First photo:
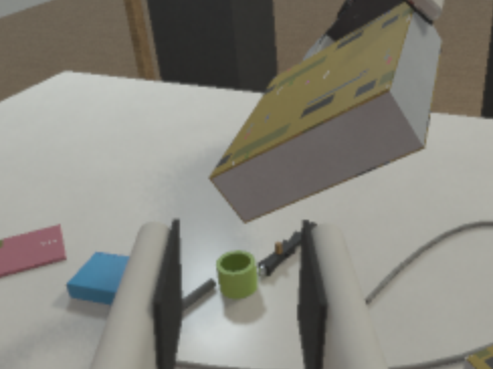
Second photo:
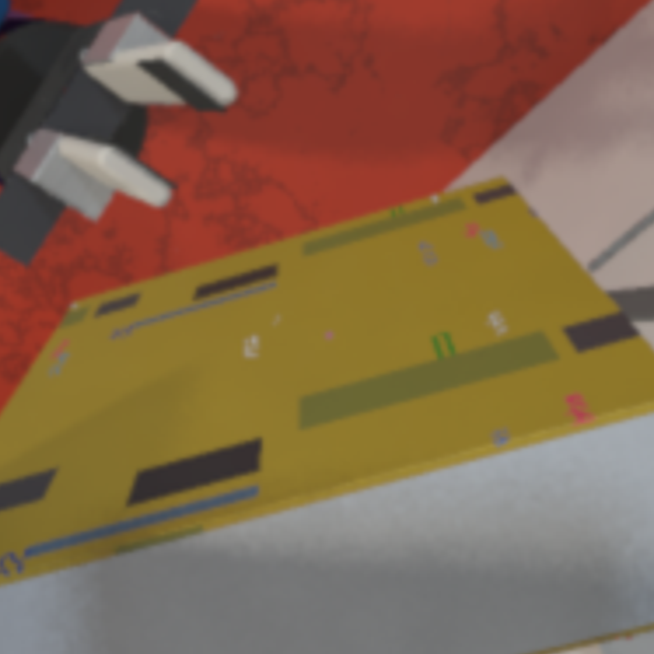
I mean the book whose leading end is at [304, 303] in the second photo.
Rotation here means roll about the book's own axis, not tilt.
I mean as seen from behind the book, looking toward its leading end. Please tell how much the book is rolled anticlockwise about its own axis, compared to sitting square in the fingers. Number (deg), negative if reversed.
17

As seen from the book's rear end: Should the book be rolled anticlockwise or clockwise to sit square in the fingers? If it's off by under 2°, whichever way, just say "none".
clockwise

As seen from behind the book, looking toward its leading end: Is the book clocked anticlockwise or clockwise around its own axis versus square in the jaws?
anticlockwise

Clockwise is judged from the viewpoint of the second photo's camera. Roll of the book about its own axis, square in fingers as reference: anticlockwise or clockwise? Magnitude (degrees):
anticlockwise, 17°
